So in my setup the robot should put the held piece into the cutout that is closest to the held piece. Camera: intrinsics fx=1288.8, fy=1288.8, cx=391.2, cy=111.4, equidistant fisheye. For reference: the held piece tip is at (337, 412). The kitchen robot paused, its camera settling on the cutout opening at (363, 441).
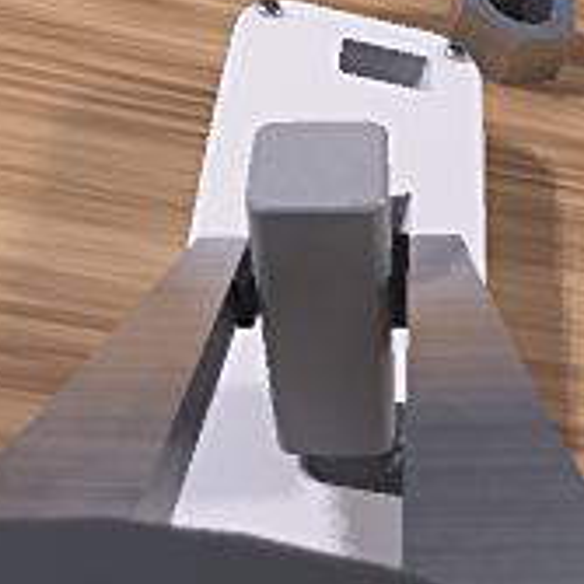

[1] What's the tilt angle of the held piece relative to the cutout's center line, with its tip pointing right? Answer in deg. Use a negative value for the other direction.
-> 17.2
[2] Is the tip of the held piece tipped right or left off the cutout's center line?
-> Right
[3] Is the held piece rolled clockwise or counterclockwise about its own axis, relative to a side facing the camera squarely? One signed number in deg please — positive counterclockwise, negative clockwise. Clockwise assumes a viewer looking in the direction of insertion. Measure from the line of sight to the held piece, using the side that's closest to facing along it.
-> -6.0
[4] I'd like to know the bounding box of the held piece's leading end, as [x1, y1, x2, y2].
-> [279, 371, 391, 454]
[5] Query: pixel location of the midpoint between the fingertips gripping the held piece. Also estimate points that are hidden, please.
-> (330, 255)
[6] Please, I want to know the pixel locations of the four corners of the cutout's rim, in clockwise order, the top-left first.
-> (312, 385), (419, 405), (417, 499), (303, 479)
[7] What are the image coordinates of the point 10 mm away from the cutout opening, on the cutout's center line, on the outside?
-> (382, 403)
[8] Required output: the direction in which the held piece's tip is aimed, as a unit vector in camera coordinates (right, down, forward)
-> [0.02, 0.79, 0.62]
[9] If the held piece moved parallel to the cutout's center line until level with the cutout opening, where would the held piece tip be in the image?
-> (328, 432)
